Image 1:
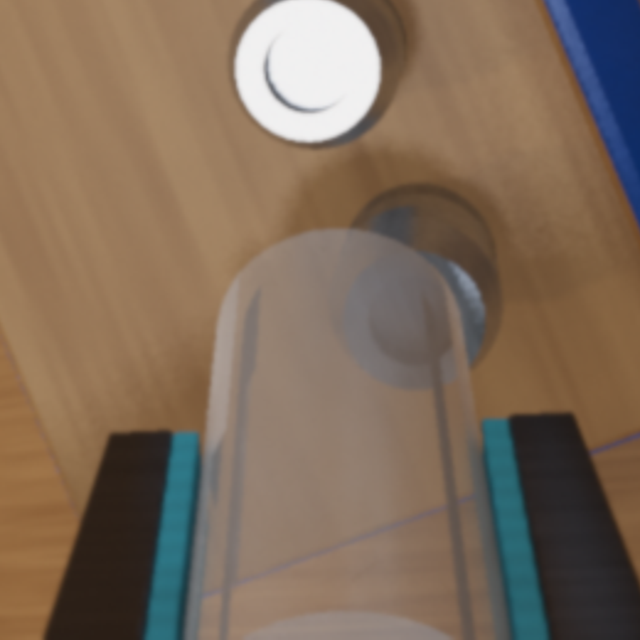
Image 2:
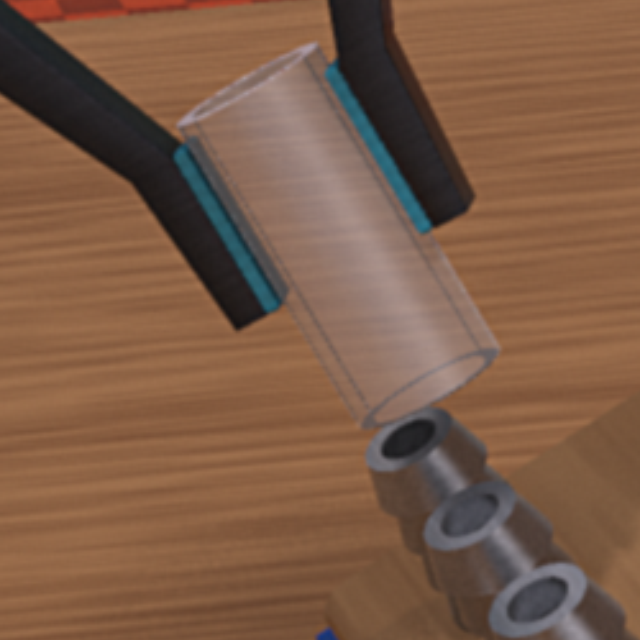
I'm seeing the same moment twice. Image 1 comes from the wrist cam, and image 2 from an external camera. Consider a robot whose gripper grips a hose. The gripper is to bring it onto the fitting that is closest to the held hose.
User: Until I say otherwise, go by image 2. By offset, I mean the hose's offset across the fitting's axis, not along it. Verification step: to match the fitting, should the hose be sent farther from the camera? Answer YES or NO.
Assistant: YES
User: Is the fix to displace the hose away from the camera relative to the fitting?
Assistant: Yes
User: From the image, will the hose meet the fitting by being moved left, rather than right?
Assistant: Yes
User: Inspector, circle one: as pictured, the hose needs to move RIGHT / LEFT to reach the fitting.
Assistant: Left
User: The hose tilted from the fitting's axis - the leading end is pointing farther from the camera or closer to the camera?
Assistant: closer
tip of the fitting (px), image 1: (413, 320)
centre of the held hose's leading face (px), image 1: (339, 335)
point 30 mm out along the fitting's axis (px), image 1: (404, 414)
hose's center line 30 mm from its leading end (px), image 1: (344, 552)
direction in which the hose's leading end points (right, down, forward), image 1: [0.04, -0.36, 0.93]
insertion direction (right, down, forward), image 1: [0.13, -0.06, 0.99]
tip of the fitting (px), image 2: (408, 438)
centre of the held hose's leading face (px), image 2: (429, 388)
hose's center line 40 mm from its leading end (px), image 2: (280, 141)
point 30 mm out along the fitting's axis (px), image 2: (303, 276)
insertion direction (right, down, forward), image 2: [0.55, 0.77, 0.33]
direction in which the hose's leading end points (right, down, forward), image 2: [0.52, 0.85, 0.03]
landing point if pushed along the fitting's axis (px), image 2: (451, 422)
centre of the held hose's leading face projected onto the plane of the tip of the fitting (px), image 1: (343, 319)
